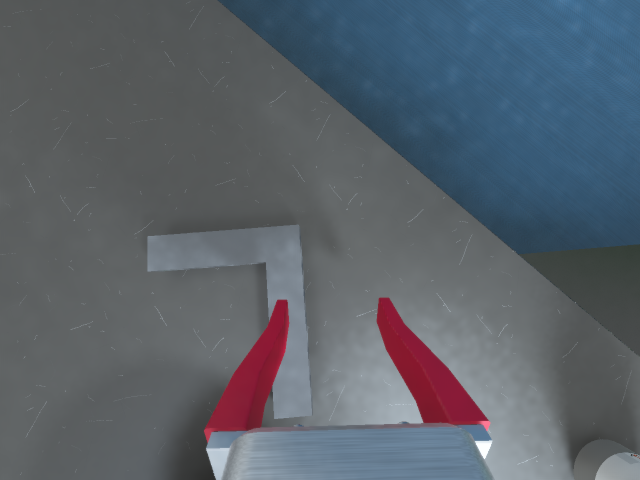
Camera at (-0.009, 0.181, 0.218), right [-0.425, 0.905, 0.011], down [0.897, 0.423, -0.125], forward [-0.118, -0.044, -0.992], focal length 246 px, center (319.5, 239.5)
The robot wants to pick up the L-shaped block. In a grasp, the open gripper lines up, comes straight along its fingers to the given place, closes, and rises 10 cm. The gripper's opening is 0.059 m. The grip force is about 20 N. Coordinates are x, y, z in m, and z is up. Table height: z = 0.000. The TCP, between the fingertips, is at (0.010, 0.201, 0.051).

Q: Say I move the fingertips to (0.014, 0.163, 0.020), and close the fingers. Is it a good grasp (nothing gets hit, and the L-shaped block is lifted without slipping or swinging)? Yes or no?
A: Yes

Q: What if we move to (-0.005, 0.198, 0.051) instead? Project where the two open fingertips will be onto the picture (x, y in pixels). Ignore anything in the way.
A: (293, 289) and (381, 287)

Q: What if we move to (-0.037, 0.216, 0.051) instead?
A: (337, 256) and (423, 254)
